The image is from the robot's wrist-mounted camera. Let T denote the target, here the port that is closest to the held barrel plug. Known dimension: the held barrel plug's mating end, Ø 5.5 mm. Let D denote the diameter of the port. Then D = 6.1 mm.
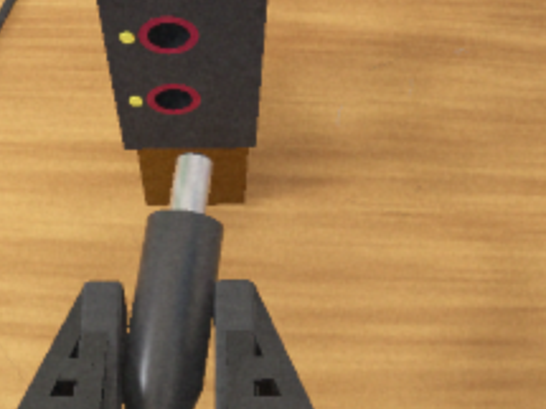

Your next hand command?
Swing the held barrel plug's tail end 7.8 degrees right and 3.5 degrees toward the camera, pivoting on its leading end. Shift the held barrel plug 3.4 mm left. Then slide it straight in.
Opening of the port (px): (173, 99)
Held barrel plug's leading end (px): (195, 157)
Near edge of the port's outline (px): (173, 88)
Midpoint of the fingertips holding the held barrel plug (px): (169, 298)
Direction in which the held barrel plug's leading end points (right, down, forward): [0.13, -0.90, 0.41]
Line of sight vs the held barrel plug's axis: 63.9 degrees
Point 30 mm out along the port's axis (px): (171, 278)
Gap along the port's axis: 10.5 mm
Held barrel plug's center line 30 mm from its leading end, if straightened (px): (196, 350)
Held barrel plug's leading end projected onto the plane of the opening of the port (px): (195, 99)
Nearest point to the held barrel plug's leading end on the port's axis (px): (172, 157)
